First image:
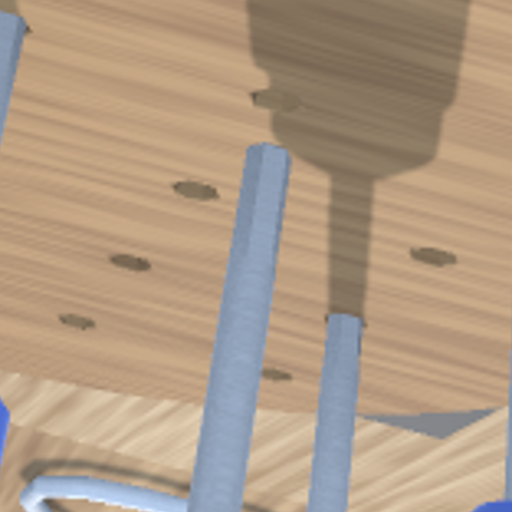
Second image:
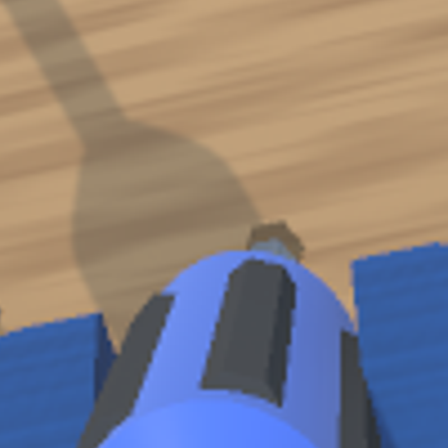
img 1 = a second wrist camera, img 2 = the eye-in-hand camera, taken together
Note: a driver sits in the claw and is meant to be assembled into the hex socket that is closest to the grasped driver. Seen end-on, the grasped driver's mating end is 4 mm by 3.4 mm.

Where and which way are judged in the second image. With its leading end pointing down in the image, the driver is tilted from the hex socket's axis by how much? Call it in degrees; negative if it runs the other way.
0

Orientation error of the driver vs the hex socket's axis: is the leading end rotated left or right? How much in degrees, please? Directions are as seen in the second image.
1° left

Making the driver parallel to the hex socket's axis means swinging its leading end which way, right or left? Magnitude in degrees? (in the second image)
1° right

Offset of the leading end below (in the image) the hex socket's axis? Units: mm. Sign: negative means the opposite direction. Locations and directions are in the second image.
0.0

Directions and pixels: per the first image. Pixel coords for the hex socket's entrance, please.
(276, 101)

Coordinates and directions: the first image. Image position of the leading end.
(269, 151)

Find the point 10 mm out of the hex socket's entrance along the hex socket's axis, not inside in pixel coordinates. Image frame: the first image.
(261, 214)

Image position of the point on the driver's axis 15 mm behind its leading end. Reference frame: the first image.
(242, 327)

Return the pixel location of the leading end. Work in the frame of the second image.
(270, 265)

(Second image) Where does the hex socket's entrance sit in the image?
(274, 254)

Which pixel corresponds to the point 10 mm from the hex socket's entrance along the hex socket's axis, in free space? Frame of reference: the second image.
(266, 280)

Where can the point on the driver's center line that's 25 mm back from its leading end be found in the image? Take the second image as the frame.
(257, 338)

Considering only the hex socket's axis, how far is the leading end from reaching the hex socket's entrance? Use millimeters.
4.5 mm

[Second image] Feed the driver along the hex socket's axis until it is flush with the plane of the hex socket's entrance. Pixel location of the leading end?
(274, 253)

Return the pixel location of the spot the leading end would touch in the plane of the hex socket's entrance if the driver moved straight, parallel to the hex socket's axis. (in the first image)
(276, 101)
